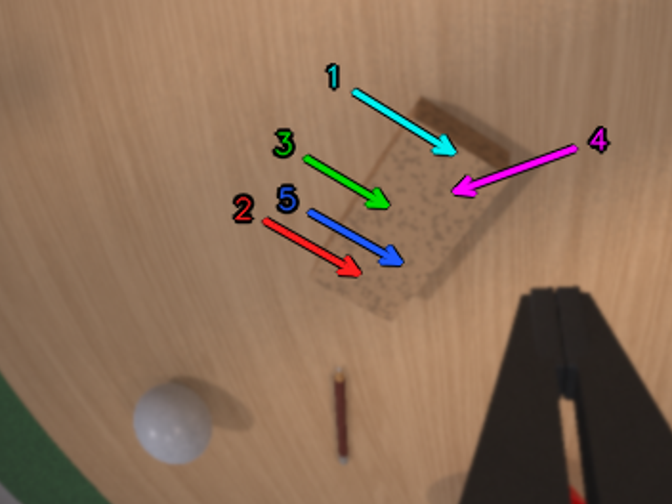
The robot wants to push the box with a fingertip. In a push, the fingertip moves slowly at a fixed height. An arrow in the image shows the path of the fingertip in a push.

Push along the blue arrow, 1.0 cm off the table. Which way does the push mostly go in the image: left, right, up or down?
right

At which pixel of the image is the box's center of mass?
(403, 218)

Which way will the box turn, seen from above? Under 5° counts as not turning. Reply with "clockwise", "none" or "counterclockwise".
counterclockwise
